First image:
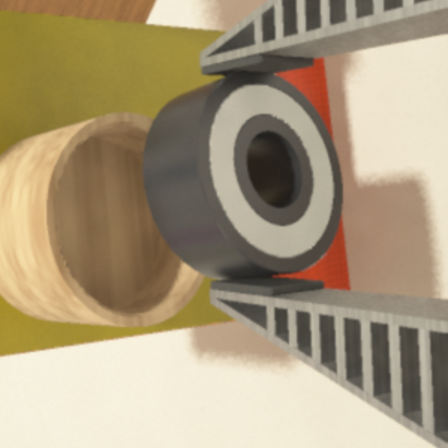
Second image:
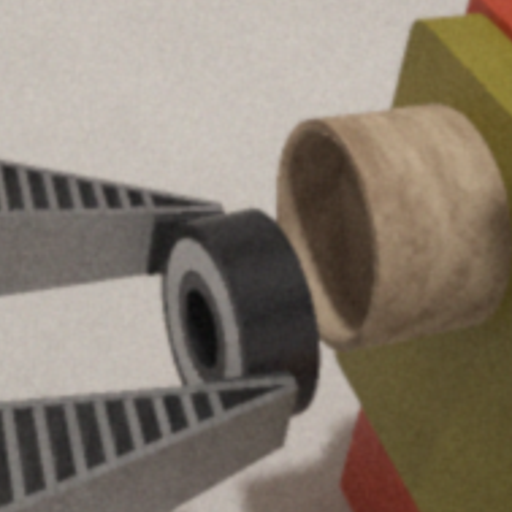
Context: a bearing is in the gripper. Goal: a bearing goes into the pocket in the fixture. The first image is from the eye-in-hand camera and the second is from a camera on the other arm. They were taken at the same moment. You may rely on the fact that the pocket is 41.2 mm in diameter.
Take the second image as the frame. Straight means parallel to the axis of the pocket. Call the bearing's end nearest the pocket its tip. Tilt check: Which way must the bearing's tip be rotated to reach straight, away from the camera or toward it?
The tip must be rotated 3° toward the camera.
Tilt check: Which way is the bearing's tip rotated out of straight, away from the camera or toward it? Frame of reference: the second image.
The tip is rotated 3° away from the camera.
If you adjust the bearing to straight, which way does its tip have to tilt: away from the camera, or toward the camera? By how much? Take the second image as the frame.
Toward the camera, 3 degrees
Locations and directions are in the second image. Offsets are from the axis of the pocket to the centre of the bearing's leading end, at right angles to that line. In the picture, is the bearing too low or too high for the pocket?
It's too low in the picture.
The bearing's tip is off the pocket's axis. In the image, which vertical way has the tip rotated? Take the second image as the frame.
Up
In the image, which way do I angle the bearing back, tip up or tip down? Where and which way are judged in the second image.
Tip down
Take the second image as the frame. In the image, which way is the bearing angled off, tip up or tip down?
Tip up
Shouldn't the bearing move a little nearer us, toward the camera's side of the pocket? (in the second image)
Yes
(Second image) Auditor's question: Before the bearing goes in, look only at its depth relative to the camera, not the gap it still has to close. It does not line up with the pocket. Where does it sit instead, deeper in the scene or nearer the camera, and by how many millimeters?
Deeper in the scene, 5.0 mm
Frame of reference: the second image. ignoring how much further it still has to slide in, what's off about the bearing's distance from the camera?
it's too far
